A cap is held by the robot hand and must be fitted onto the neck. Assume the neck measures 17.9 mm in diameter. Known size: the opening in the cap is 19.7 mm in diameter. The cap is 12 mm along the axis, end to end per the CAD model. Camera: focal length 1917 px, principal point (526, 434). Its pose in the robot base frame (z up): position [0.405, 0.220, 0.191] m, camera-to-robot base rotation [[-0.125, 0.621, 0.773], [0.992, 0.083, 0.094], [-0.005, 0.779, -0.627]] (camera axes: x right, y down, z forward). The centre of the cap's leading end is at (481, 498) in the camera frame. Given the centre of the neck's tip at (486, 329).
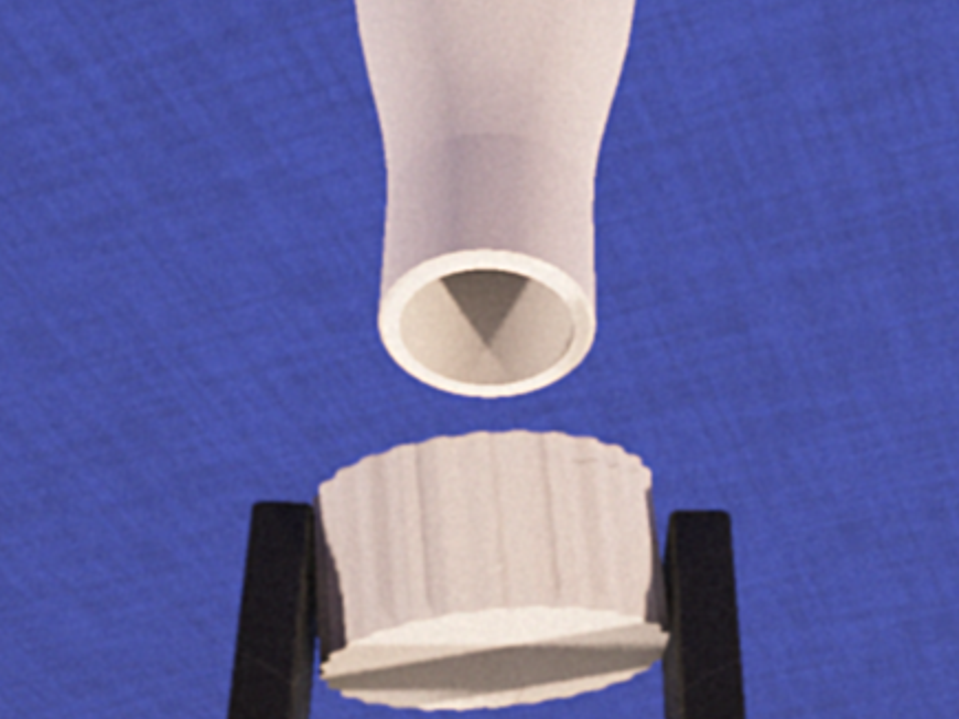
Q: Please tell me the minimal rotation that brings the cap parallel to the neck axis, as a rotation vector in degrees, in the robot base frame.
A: [8, -15, 0]

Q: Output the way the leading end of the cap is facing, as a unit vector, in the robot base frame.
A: [-0.26, -0.13, -0.96]

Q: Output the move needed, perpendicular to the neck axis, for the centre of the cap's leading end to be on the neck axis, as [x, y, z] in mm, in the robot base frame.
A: [5.9, 0.6, 0.0]

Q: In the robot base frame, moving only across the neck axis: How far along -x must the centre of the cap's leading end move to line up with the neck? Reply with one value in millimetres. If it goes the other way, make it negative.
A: -5.9

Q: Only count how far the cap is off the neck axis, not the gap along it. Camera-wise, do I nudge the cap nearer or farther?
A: farther

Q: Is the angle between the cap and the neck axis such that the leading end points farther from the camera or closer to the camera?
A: closer

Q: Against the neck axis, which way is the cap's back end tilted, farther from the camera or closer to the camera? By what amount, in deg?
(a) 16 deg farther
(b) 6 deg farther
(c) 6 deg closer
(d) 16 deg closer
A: a

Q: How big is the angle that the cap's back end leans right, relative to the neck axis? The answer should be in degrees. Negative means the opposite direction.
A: 6
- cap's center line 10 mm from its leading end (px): (493, 628)
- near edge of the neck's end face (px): (488, 253)
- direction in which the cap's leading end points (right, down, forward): [-0.09, -0.92, 0.38]
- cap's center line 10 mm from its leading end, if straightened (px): (479, 612)
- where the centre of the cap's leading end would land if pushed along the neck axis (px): (487, 280)
